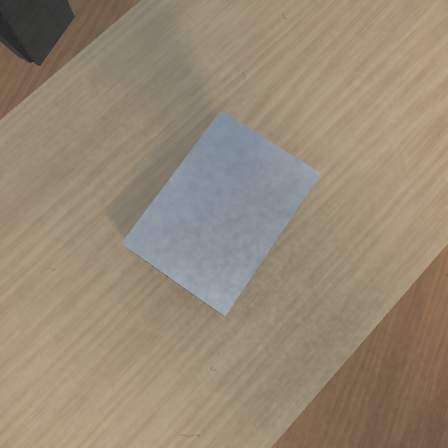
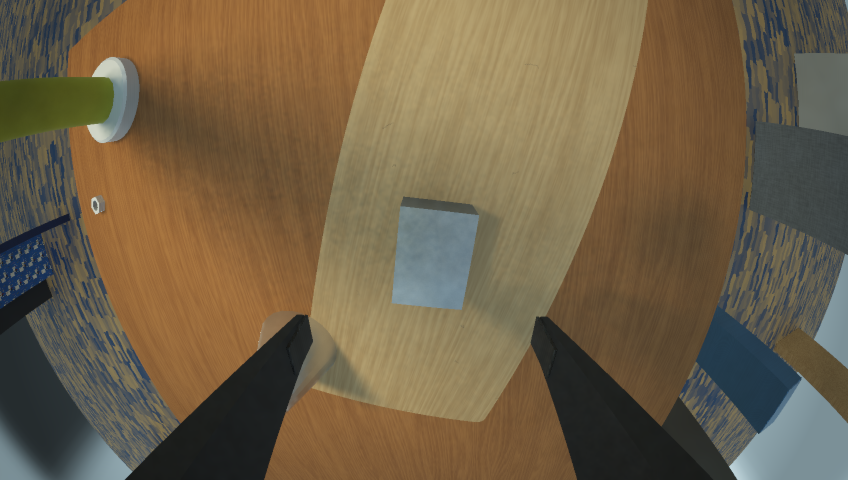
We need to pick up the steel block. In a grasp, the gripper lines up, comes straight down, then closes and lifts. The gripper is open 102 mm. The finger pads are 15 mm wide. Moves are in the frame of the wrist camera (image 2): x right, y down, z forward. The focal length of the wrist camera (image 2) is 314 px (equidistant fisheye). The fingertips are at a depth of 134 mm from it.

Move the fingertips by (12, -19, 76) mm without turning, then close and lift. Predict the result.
The fingers miss it, and close on air.
